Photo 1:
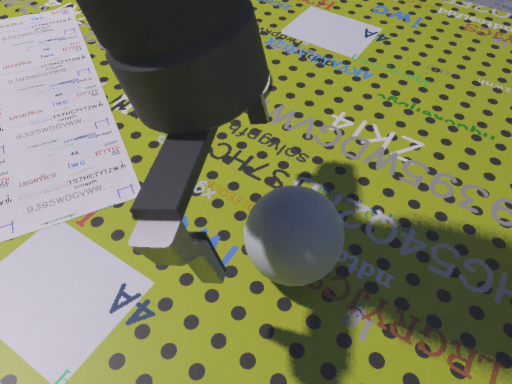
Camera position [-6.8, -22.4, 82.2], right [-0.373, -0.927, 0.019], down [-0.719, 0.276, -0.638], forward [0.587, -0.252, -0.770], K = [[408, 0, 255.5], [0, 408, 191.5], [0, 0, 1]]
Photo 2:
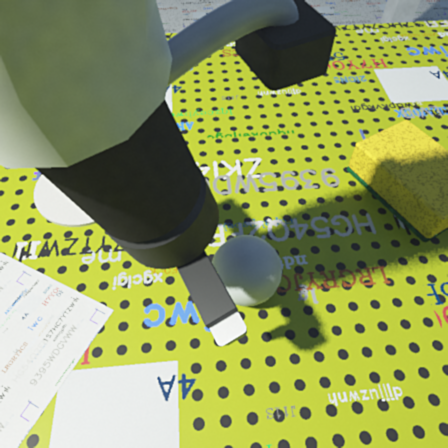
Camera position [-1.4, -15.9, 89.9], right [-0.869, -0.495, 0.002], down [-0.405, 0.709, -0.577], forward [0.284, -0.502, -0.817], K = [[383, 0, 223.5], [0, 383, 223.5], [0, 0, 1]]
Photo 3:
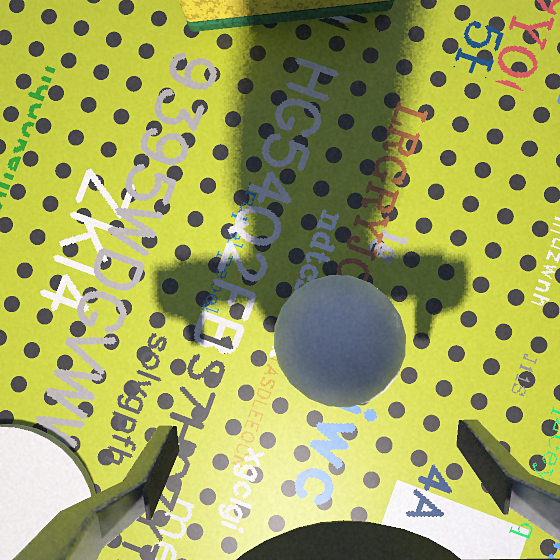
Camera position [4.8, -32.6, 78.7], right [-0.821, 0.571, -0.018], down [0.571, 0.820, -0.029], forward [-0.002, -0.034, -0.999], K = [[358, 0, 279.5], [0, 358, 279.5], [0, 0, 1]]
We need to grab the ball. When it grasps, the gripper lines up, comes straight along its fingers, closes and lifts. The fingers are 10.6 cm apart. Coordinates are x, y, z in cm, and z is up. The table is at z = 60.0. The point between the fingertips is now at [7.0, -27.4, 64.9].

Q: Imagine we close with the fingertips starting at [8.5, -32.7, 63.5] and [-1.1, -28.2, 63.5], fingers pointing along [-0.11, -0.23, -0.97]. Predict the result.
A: It's held firmly, and lifts cleanly.
